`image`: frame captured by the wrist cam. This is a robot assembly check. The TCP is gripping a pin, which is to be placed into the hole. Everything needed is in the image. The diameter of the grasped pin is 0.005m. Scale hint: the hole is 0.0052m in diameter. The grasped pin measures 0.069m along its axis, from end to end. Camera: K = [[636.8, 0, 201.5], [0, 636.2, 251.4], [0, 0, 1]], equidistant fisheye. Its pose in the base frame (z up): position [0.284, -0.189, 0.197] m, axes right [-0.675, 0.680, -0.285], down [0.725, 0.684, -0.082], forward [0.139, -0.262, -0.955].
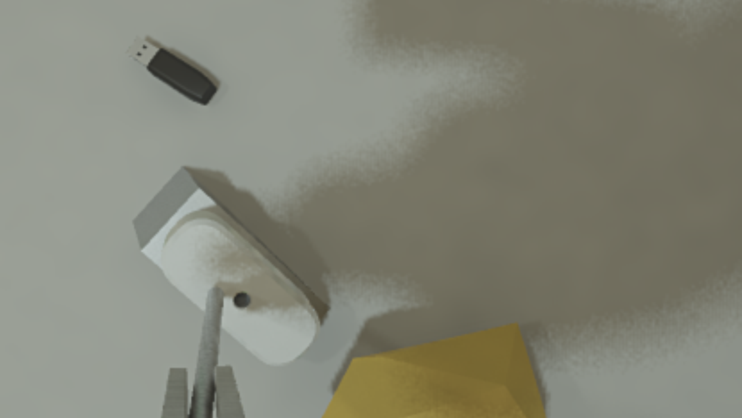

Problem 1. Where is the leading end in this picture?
(215, 294)
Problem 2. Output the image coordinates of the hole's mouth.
(242, 300)
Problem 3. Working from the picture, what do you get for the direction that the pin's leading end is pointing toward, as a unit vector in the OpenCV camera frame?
[0.07, -0.35, 0.93]
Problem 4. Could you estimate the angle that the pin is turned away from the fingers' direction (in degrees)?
10°
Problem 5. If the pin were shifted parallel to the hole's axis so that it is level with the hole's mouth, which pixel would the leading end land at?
(215, 290)
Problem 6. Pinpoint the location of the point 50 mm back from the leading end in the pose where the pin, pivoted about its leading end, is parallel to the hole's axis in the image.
(224, 355)
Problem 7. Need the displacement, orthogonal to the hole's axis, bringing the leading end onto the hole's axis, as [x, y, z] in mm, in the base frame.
[-3.1, 7.7, -3.4]
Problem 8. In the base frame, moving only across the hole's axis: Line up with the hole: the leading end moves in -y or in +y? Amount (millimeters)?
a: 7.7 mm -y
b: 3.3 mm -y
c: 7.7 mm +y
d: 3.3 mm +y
c
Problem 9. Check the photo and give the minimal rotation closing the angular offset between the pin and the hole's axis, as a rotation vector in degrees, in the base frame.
[2, -9, 4]
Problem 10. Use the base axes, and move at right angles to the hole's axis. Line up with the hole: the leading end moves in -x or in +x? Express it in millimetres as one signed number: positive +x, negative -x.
-3.1
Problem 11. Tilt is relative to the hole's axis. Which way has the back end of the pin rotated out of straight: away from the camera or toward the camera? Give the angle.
Away from the camera, 7°
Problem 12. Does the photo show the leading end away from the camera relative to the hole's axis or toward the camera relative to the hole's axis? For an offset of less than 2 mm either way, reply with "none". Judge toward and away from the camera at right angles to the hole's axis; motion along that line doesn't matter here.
Toward
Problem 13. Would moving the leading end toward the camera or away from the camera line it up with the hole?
Away
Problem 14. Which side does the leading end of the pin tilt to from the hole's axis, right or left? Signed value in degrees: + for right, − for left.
7
